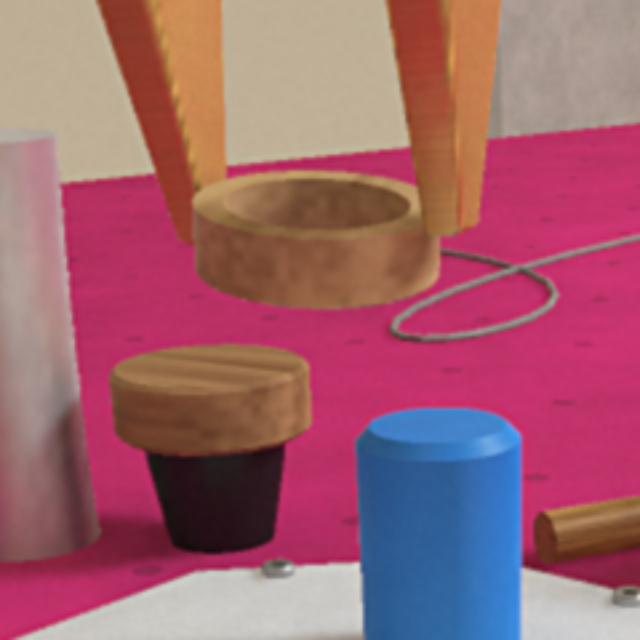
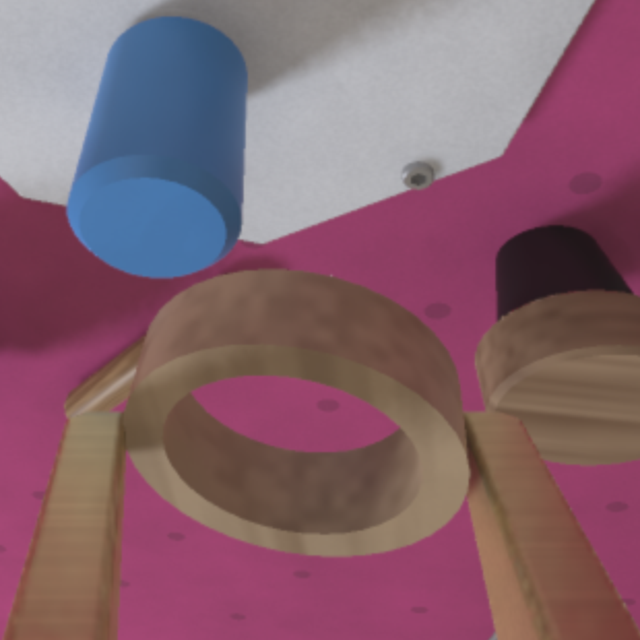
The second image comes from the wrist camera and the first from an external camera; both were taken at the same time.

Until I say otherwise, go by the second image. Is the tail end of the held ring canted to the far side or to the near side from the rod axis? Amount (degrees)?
near side, 4.6°

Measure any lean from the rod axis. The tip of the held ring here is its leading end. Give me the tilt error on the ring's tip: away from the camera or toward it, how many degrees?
Away from the camera, 4.6°

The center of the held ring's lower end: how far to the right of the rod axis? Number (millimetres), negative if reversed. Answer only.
+18

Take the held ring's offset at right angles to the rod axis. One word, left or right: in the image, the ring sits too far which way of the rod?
right

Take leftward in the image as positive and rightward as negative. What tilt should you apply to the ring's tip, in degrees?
6.4°

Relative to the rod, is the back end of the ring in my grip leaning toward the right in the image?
No

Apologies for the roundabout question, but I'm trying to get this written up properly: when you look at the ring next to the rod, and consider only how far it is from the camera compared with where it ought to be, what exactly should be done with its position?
Move it farther from the camera

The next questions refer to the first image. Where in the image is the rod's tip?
(437, 424)

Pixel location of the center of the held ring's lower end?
(317, 270)

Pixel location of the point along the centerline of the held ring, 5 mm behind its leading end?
(317, 234)

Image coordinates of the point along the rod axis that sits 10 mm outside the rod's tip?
(435, 352)

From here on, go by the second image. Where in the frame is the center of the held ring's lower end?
(295, 380)

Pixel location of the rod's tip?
(152, 230)

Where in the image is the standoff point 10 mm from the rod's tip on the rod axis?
(142, 294)

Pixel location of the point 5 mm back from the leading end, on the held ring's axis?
(291, 421)

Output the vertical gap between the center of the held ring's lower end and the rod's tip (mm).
20 mm

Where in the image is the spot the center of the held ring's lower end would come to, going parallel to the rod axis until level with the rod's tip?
(291, 236)

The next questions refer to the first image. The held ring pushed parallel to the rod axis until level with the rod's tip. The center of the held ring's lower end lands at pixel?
(325, 412)
